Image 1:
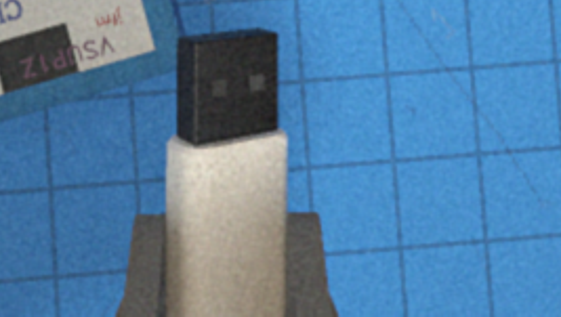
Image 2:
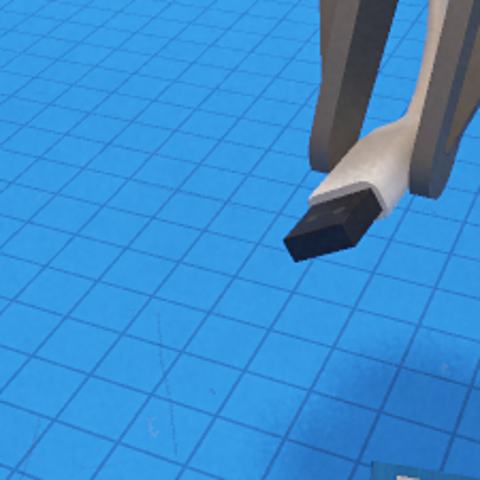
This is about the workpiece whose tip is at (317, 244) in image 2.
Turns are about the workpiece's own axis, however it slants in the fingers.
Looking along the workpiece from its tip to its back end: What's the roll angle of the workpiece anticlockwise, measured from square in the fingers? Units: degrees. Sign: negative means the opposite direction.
+32

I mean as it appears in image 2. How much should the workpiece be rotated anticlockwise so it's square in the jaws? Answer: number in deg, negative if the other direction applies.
-32

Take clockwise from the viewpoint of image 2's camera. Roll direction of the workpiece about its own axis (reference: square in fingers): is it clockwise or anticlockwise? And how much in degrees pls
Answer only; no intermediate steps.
Anticlockwise, 32°
